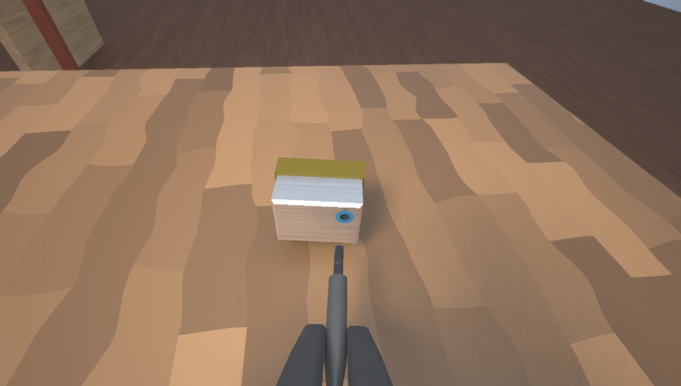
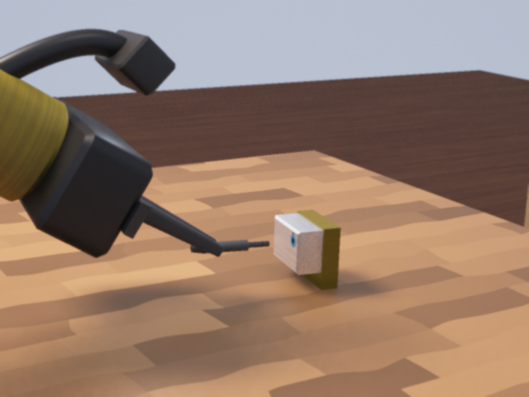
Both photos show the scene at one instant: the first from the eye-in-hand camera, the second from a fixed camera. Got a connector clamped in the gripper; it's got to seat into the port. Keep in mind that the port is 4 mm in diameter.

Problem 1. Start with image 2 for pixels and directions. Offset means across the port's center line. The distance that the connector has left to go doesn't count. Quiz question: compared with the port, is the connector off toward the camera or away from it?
Away from it
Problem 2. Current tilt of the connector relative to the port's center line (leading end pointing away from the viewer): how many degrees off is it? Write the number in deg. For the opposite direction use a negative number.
0.5
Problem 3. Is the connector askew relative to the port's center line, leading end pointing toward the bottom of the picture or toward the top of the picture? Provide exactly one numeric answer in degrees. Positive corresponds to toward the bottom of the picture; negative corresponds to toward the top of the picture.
1.4
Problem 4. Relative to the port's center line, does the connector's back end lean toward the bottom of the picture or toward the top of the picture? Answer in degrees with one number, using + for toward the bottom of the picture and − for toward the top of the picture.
-1.4
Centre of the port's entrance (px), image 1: (344, 217)
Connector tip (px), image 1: (339, 246)
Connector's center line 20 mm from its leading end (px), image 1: (337, 294)
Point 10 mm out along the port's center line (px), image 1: (344, 236)
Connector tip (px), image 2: (269, 243)
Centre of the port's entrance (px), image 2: (293, 241)
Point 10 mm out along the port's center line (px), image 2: (277, 242)
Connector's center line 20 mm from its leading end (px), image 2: (237, 245)
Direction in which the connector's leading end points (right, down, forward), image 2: [0.92, -0.04, 0.38]
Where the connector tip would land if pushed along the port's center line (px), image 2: (291, 241)
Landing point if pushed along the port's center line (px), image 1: (340, 218)
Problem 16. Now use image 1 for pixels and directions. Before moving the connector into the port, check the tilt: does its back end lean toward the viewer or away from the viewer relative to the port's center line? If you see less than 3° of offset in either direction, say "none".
none
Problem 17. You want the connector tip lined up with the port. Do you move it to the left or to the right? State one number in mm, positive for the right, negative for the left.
1.8
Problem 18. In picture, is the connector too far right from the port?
No
